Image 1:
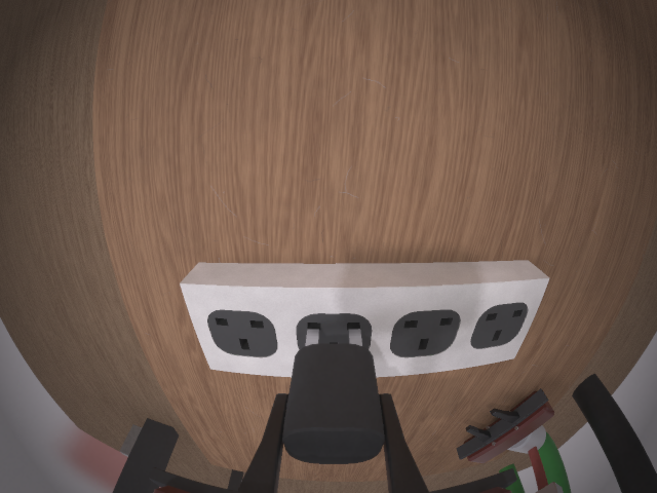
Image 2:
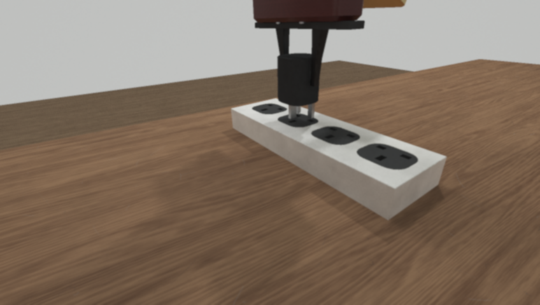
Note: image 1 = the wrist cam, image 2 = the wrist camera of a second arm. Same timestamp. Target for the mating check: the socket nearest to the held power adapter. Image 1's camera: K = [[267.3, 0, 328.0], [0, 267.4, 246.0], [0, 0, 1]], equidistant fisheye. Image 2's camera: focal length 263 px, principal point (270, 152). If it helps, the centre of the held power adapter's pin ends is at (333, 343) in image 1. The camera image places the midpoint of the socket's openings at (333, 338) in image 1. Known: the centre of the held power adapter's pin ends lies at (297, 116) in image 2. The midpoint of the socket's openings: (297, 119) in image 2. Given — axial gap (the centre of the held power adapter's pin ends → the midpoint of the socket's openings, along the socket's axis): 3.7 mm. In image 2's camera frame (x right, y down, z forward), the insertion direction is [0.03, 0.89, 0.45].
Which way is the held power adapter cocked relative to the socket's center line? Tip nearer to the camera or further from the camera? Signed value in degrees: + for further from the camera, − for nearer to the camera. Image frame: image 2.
0.0
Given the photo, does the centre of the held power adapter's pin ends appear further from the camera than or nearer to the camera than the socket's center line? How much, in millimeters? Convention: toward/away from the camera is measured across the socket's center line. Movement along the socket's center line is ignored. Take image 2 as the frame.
0 mm
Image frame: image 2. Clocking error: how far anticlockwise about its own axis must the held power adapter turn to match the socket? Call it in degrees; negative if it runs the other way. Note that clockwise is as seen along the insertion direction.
0.0
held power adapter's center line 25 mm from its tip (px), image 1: (333, 378)
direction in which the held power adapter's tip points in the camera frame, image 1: [0.02, -0.40, 0.92]
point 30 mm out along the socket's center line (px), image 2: (298, 93)
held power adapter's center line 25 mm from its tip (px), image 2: (298, 94)
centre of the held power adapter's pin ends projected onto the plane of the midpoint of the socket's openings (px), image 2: (297, 119)
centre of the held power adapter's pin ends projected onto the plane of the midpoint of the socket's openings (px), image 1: (333, 339)
